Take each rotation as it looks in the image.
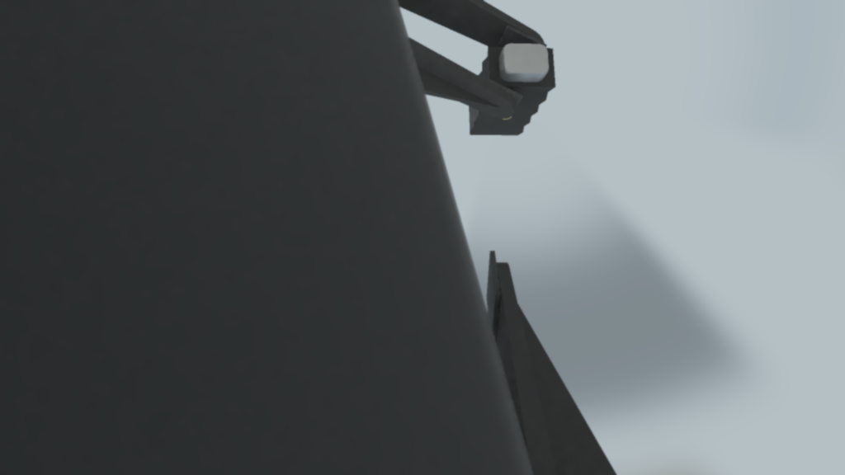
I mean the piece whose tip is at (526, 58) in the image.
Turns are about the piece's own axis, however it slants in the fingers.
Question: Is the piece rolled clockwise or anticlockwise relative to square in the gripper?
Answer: Anticlockwise
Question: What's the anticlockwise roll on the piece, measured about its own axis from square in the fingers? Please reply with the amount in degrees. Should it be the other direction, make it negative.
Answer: 27
